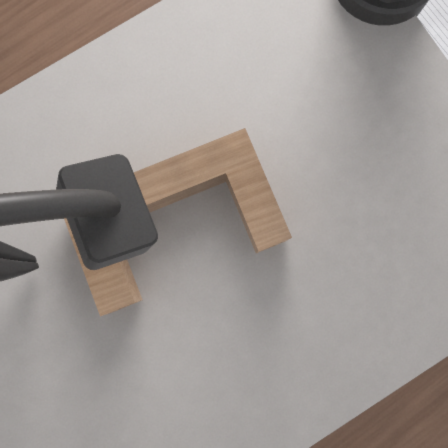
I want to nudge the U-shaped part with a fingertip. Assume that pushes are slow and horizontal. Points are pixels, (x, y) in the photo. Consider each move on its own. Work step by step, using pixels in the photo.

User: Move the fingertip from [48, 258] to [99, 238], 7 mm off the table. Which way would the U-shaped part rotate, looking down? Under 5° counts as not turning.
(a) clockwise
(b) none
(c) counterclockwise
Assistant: Center of mass: [171, 209]
Looking along the push, its line passes 1 mm left of the center of mass.
That leaves almost no lever to turn it.
Answer: b

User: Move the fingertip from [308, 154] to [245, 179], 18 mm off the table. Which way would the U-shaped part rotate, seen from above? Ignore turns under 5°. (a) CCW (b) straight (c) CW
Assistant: Center of mass: [171, 209]
The line of the push goes through the center of mass.
That leaves almost no lever to turn it.
Answer: b

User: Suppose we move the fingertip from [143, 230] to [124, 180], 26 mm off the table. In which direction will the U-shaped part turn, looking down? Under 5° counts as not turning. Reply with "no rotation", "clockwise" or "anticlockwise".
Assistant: Center of mass: [171, 209]
Looking along the push, its line passes 25 mm left of the center of mass.
Pushing on the left turns it clockwise.
Answer: clockwise
